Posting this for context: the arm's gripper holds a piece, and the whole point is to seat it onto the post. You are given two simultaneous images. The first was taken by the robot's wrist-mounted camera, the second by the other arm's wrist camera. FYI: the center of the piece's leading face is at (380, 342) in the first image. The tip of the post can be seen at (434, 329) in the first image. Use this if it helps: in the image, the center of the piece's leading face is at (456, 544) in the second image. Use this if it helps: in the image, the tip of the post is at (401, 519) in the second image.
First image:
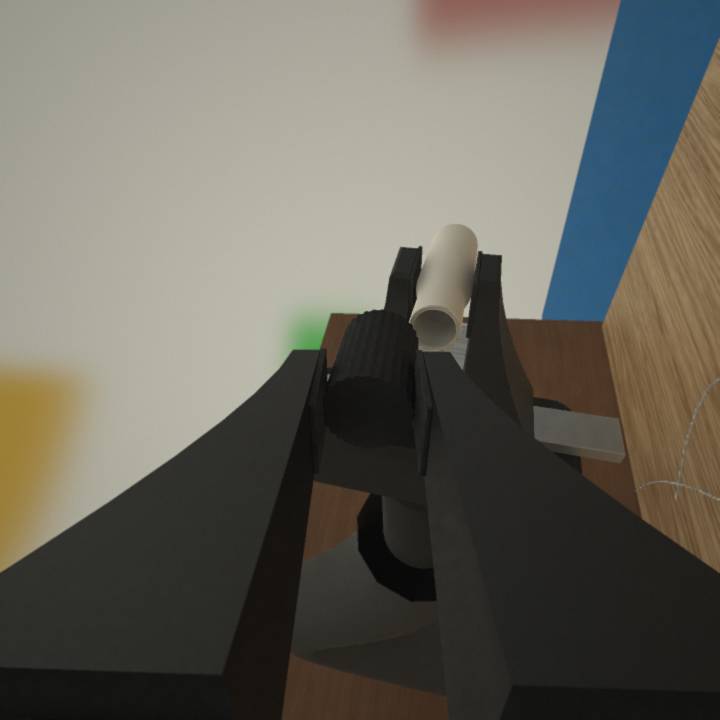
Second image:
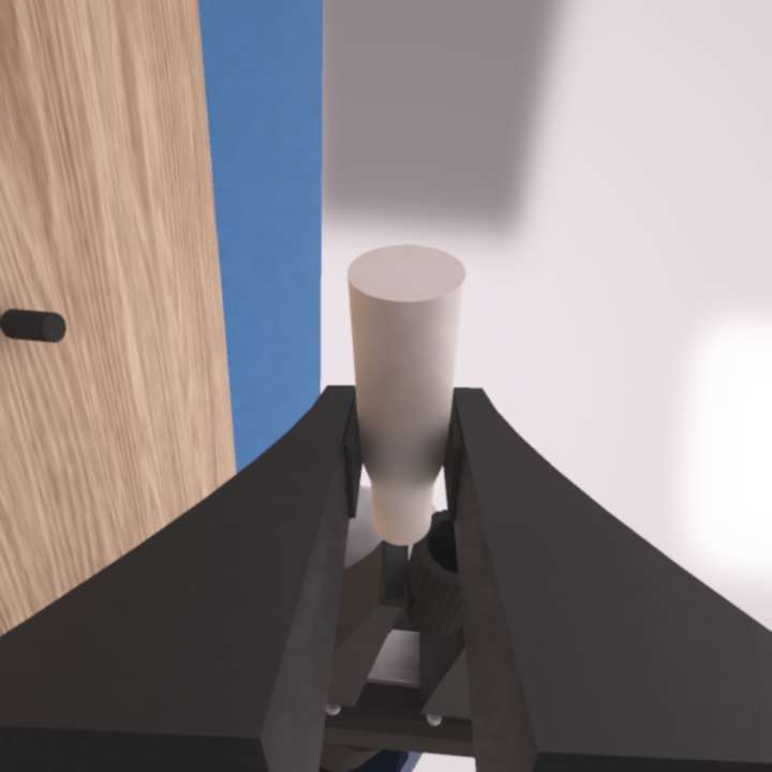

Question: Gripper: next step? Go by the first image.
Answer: Swing the piece's tail end 6 deg left, pivoting on its leading end. Shift the piece 11.5 mm right and 5.9 mm towards the camera. Then guide it straight on.
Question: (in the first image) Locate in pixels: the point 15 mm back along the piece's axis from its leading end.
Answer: (373, 378)
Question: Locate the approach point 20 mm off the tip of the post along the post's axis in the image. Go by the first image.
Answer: (423, 374)
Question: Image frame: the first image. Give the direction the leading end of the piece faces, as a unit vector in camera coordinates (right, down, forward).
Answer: [0.14, -0.55, 0.82]
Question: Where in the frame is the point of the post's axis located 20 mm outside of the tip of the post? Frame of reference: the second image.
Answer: (400, 563)
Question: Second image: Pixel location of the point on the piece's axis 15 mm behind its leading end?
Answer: (444, 576)
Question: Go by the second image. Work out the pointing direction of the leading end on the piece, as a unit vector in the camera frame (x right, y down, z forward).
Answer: [0.10, -0.74, -0.67]
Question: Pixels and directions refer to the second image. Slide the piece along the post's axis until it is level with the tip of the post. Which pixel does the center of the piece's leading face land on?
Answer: (458, 534)
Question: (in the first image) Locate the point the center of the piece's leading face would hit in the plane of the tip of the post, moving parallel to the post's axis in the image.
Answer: (384, 333)
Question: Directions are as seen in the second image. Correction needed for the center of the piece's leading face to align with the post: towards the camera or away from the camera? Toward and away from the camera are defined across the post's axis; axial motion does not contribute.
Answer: Away
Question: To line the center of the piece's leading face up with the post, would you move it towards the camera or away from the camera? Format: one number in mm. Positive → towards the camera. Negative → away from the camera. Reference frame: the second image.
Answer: -1.8
